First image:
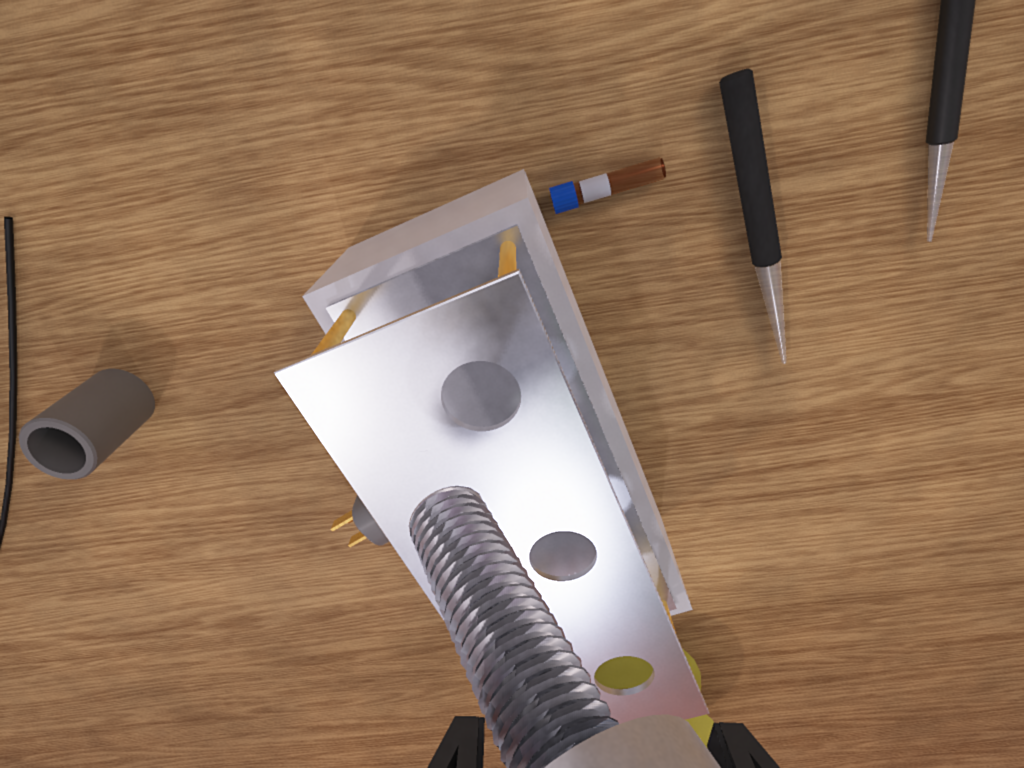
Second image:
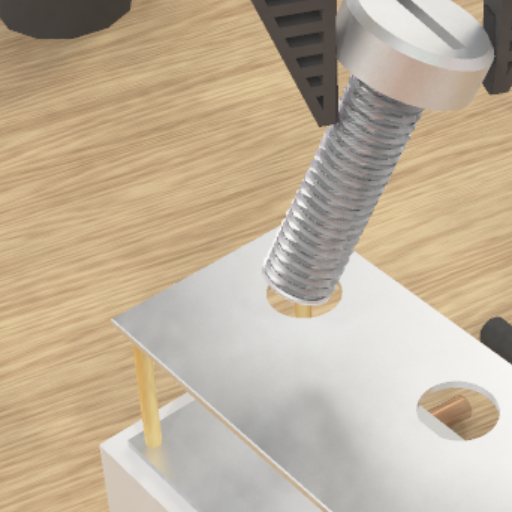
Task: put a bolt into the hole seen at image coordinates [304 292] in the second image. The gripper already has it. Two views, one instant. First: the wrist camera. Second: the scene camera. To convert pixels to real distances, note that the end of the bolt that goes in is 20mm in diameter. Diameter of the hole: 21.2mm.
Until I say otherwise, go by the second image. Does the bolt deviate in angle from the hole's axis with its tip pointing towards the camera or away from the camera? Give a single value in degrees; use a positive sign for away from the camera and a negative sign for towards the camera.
-5
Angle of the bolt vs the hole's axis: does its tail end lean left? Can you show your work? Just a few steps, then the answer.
Tip at [295, 282]
50 mm back along its center line: [371, 126]
If it were straight, that would be at [288, 125]
The difference has a component of 82.9 px right
At about 4.14 px/mm, that's 82.9 / 4.14 = 20.0 mm
Its tail end leans asin(20.0 / 50) = 24° that way, so its tip points left
Final answer: No
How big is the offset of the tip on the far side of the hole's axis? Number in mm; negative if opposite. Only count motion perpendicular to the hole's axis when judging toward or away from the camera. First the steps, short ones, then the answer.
The second image: tip at [295, 282], hole at [304, 292]
The first image: tip at [446, 516], hole at [481, 397]
Let g be the gap along the axis, d the offset away from the second image's camera, and s the offset to the right in the second image
s ≈ -2.2 mm
In the second image it looks 2.7 mm out along the axis: 0.75 g + 0.66 d = 2.7
In the first image it looks 29.8 mm out along the axis: 0.49 g - 0.86 d + 0.14 s = 29.8
Solving: g = 22.9 mm, d = -22.0 mm
Final answer: -22.0
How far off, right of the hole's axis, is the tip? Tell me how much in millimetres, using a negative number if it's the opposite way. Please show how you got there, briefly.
Tip at [295, 282], hole at [304, 292]
Gap along the axis ≈ 23.1 mm
Pushed straight in, it lands at [298, 347]
Its miss has a component of 7.9 px left
Scale that way ≈ 3.68 px/mm
Offset = 7.9 / 3.68 = 2.1 mm
Final answer: -2.1
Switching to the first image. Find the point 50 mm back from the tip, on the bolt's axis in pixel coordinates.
[537, 696]
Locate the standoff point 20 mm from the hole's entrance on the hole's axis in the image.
[477, 439]
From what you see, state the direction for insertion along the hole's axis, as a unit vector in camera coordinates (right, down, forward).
[0.00, -0.46, 0.89]
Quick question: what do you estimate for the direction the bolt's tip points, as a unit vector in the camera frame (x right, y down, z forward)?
[-0.40, -0.45, 0.80]
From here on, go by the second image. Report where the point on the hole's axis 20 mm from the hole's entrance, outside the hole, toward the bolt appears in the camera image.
[301, 236]
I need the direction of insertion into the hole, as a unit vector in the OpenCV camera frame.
[0.04, 0.78, 0.62]
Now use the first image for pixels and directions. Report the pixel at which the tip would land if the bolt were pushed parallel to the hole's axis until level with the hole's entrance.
[454, 461]
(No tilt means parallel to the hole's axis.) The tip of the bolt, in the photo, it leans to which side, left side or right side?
left
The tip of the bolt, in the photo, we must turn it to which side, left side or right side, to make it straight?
right
